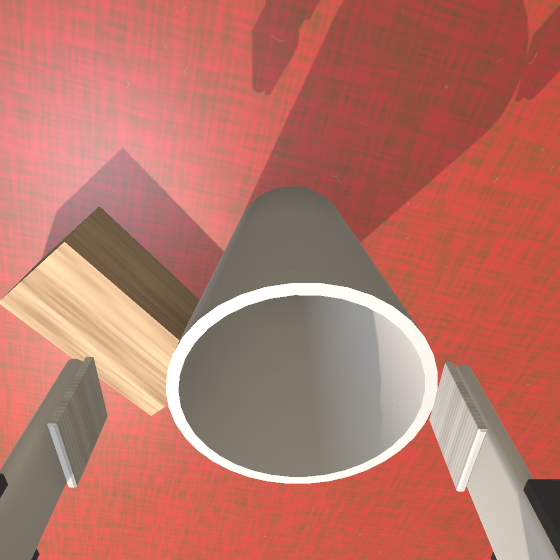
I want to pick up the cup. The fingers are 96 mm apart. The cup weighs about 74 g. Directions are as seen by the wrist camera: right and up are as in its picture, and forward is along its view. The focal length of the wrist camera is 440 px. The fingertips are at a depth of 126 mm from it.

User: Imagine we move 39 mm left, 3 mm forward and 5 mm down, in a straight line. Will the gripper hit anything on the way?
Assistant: Yes

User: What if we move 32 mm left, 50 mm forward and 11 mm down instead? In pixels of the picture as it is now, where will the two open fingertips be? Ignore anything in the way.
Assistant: [73, 384] and [313, 387]

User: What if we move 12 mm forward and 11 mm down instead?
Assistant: [117, 411] and [422, 414]

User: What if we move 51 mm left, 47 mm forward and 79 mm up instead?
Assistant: [19, 155] and [264, 160]

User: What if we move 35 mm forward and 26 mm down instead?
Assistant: [140, 435] and [402, 438]
